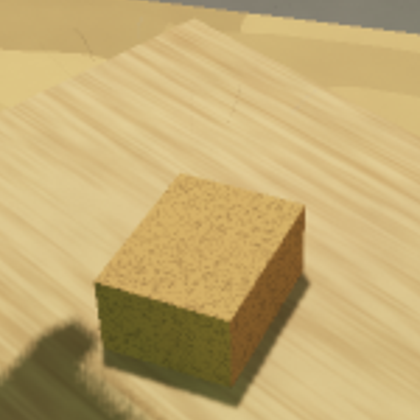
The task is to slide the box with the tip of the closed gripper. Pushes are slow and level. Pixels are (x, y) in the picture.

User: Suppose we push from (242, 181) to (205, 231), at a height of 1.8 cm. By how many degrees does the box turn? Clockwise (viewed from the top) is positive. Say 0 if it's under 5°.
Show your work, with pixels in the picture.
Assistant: In the picture, it goes mostly down.
The center of mass is at (204, 275). Projected to the push's height, it's at (204, 268).
The push's line passes left of the center of mass.
Pushing down, left of the center of mass, turns it counterclockwise.
Answer: -11
